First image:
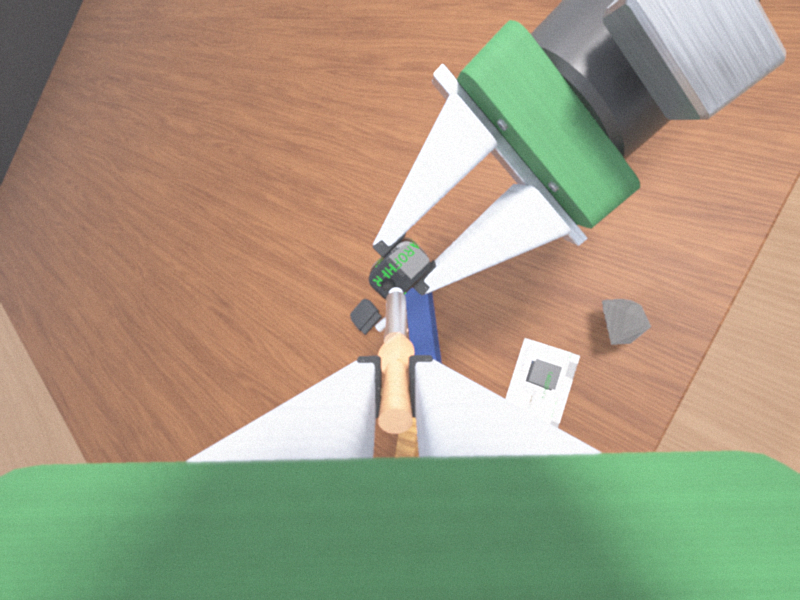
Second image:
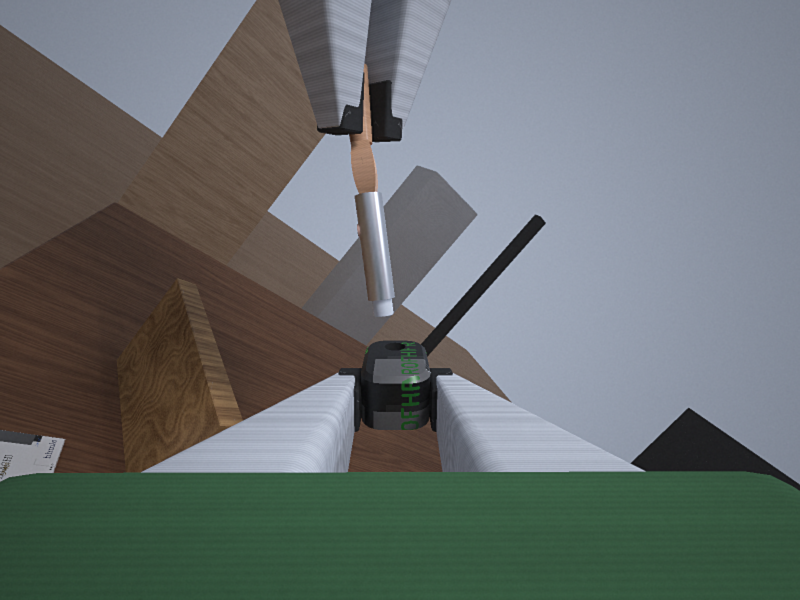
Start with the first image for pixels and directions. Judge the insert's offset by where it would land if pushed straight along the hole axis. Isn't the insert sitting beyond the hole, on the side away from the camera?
Yes
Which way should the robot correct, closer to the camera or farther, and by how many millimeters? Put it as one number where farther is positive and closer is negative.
-1.2 mm
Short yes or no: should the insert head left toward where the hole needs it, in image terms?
Yes
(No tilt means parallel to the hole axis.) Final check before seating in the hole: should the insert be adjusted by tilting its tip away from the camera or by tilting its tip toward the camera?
It should be adjusted by tilting its tip 11° away from the camera.
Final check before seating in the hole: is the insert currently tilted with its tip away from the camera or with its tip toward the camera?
It is tilted with its tip 11° toward the camera.
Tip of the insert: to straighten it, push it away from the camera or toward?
Away
